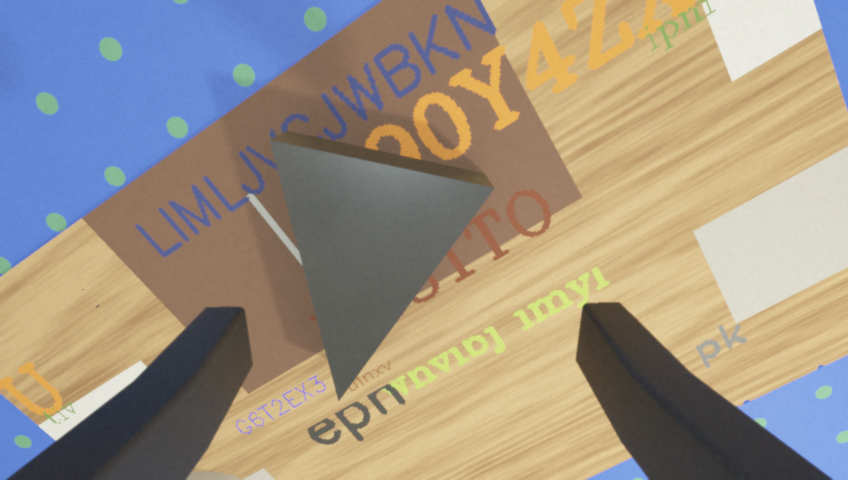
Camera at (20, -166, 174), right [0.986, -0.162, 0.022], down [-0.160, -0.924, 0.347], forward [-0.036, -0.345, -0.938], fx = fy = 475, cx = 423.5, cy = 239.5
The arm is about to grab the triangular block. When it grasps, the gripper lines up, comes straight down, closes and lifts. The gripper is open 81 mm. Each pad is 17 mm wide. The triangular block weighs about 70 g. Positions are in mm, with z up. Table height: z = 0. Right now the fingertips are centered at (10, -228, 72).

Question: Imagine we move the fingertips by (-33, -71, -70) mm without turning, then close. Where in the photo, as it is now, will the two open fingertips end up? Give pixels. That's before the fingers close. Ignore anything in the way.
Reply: (274, 401) and (460, 398)

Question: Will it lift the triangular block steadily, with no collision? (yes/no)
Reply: no
